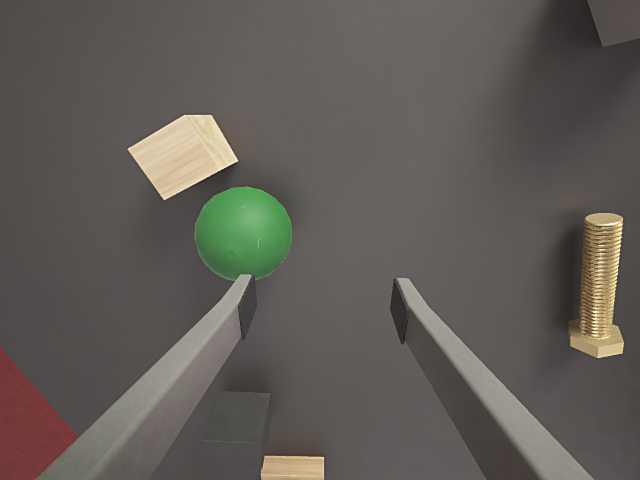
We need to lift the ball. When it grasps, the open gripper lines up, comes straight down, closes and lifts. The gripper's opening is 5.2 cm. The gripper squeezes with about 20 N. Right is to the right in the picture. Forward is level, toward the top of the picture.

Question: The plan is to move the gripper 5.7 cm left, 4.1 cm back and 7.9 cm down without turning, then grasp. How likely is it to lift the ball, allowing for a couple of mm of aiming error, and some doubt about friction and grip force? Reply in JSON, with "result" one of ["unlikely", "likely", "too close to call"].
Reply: {"result": "unlikely"}

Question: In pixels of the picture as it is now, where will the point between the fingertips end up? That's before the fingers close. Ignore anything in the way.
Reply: (242, 276)
